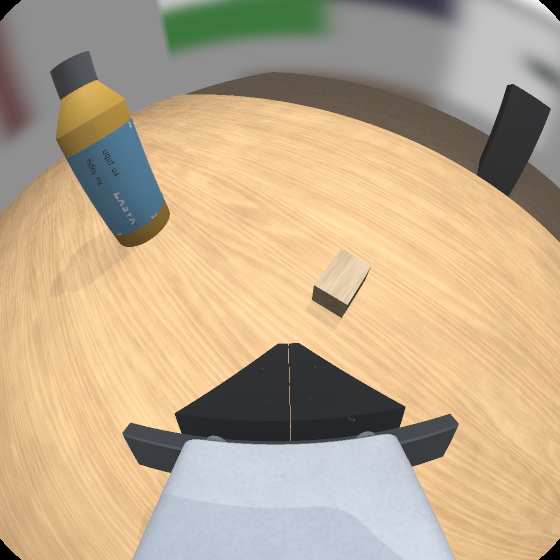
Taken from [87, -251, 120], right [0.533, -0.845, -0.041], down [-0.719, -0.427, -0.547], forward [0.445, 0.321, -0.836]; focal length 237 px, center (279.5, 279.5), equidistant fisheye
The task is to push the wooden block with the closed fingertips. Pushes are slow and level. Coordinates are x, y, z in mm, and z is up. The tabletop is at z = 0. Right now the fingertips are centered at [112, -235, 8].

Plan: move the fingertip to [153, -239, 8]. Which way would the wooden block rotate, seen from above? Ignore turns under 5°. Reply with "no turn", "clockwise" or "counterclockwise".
no turn
